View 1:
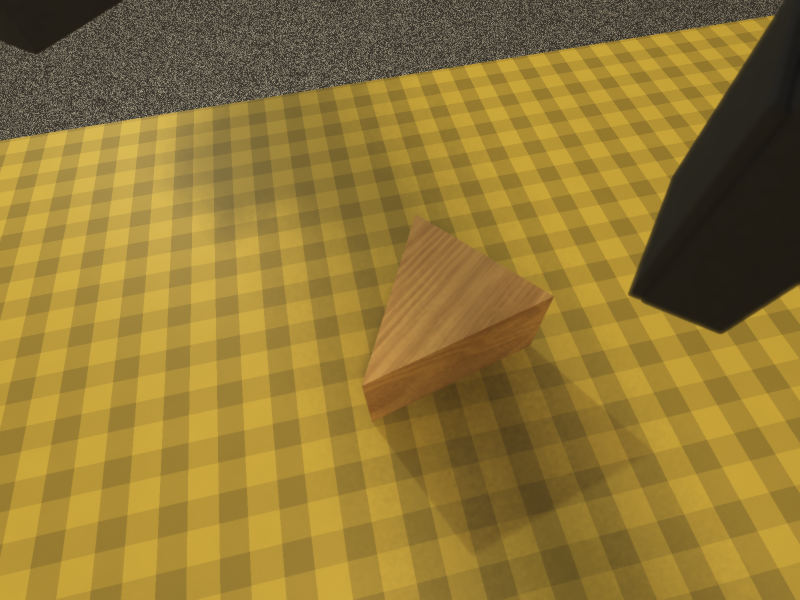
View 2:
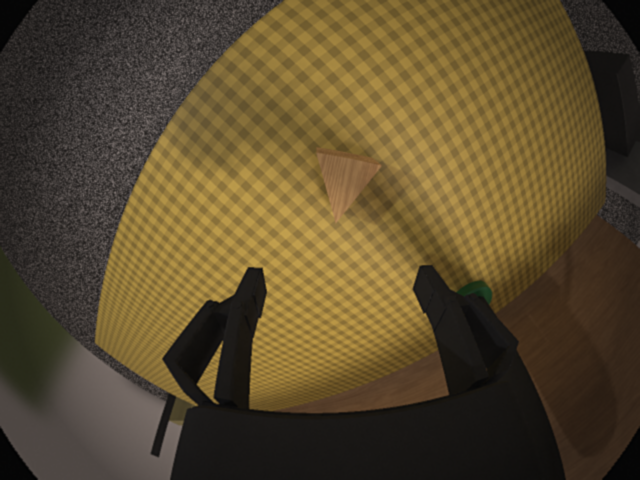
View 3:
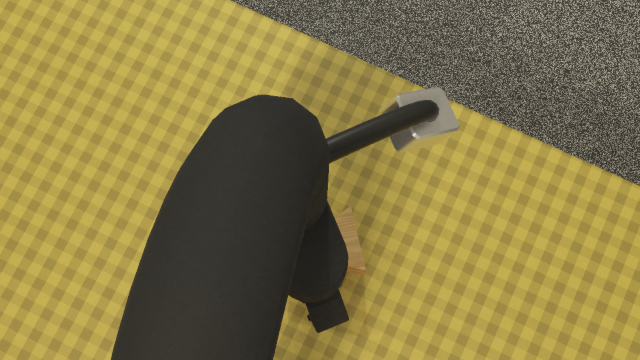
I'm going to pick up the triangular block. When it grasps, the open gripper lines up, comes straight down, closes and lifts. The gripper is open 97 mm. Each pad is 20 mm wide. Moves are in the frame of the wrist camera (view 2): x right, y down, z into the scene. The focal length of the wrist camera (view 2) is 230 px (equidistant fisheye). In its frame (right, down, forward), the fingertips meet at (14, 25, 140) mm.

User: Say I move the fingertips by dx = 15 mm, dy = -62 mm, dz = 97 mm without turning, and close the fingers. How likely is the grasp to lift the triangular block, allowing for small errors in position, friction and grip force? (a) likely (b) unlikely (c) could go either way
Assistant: a

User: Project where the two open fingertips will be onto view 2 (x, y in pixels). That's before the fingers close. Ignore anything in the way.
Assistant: (301, 204) and (392, 205)

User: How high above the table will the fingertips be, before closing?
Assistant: 17 mm
